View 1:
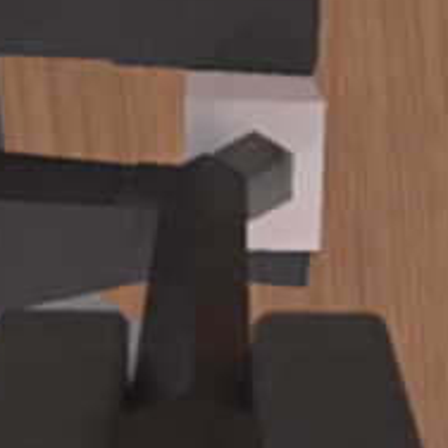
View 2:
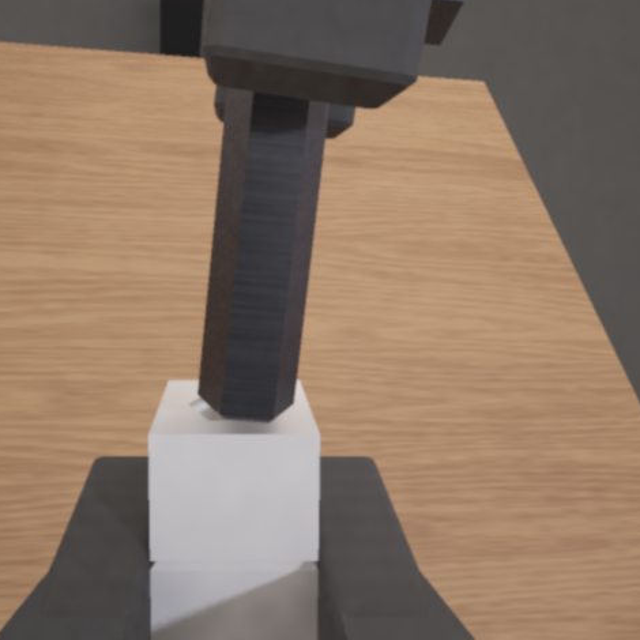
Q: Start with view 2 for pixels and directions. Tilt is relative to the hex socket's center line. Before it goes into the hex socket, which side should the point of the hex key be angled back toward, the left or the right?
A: It should be angled back toward the right.

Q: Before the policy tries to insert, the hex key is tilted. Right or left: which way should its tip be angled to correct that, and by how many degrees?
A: Right, 5.8 degrees

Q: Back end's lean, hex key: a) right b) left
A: a

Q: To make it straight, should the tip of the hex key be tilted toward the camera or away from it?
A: The tip should be tilted 1.6° toward the camera.

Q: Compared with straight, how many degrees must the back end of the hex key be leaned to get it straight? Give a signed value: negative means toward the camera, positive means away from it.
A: +1.6°

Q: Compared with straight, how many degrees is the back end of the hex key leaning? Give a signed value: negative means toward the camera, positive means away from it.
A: -1.6°

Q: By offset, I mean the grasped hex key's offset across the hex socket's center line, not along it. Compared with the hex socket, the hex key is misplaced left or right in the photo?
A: Right

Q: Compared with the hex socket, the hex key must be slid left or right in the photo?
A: Left

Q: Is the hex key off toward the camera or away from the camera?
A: toward the camera

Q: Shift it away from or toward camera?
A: Away

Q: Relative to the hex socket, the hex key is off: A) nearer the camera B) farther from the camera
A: A
